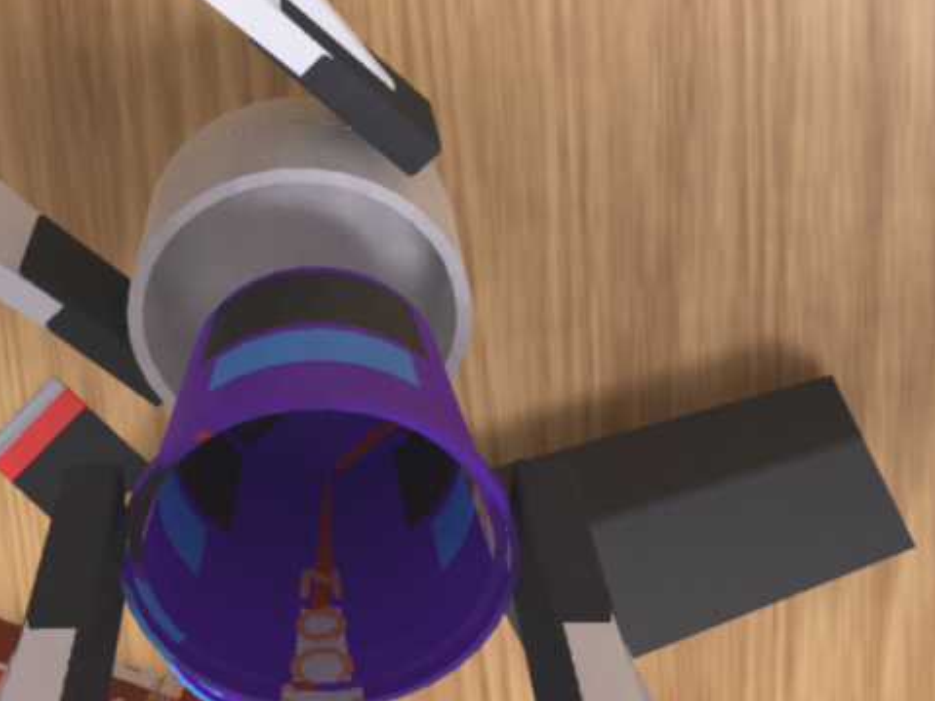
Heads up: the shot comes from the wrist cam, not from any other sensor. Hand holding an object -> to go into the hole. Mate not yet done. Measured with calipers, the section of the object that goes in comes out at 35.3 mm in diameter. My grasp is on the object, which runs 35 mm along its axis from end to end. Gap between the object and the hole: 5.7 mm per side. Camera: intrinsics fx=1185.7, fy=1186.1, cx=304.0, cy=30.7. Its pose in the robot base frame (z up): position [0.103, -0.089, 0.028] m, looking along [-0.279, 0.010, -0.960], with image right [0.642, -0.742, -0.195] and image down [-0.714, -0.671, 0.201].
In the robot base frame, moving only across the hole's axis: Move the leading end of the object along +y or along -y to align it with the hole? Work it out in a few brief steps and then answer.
Move right ≈ -2.3 mm, along [0.65, -0.74, -0.19]
Move to the far side ≈ -2.6 mm, along [-0.76, -0.62, -0.17]
y: -2.3 × -0.74 + -2.6 × -0.62 = 3.3 mm
Answer: +y
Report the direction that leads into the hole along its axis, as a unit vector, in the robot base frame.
[0.00, 0.26, -0.97]
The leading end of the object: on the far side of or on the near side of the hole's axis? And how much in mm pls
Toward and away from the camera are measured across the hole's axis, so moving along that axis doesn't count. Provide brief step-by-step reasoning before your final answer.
Leading end at (315, 373), hole at (299, 321)
Gap along the axis ≈ 8.8 mm
Pushed straight in, it lands at (315, 335)
Its miss has a component of 14.6 px to the far side
Scale that way ≈ 5.64 px/mm
Offset = 14.6 / 5.64 = 2.6 mm
Answer: 2.6 mm to the far side
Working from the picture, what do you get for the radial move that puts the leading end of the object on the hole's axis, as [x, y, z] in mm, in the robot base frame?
[0.5, 3.3, 0.9]
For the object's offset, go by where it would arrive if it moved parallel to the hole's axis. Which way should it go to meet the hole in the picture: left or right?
Left
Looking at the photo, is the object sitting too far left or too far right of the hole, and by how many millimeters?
Too far right, 2.3 mm
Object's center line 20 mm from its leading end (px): (317, 472)
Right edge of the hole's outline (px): (456, 320)
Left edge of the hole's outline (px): (142, 321)
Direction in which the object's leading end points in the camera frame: [0.00, -0.36, 0.93]
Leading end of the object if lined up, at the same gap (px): (299, 358)
